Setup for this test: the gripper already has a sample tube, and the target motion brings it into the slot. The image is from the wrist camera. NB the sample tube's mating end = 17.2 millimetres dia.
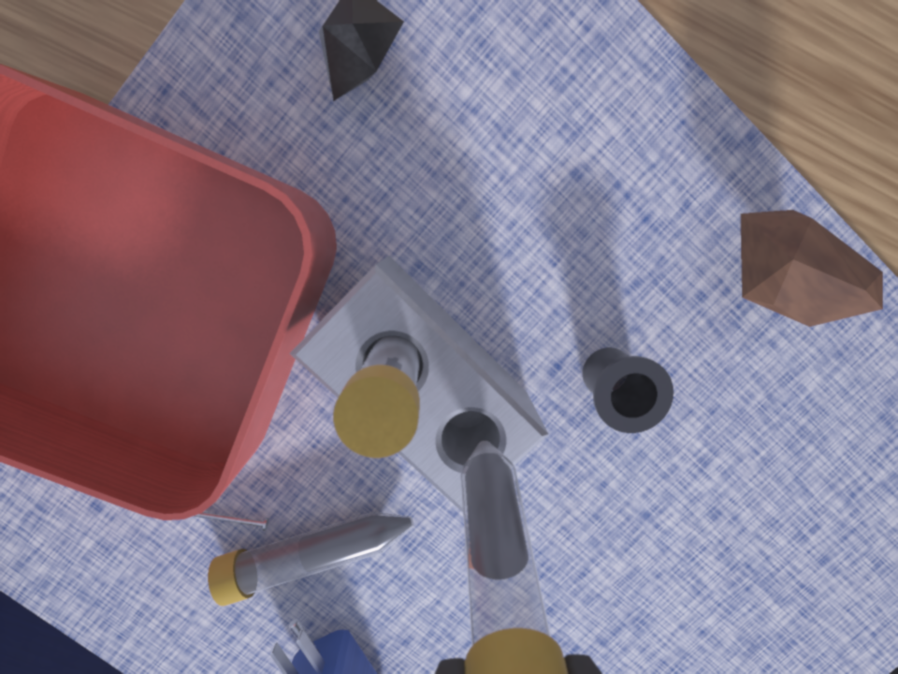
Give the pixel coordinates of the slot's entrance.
(470, 441)
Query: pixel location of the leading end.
(484, 446)
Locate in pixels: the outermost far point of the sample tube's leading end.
(485, 451)
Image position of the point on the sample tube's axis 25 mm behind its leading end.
(491, 496)
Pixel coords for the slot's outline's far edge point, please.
(475, 468)
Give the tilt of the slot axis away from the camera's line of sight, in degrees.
23
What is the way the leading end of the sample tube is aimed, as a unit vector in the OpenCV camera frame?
[-0.02, -0.41, 0.91]
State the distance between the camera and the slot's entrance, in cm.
19.1 cm
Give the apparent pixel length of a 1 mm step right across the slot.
3.0
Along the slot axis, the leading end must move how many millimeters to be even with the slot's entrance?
2.4 mm
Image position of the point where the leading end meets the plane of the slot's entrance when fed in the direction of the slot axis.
(483, 443)
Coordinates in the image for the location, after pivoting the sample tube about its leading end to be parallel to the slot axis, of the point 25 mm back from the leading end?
(491, 480)
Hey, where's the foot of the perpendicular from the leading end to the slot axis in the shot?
(471, 444)
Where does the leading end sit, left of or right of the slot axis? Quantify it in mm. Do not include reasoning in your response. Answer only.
4.2 mm right
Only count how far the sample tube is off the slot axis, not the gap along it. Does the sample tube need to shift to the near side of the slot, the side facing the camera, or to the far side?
near
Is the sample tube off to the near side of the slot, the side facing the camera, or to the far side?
far
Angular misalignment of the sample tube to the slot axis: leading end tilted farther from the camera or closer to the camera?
closer
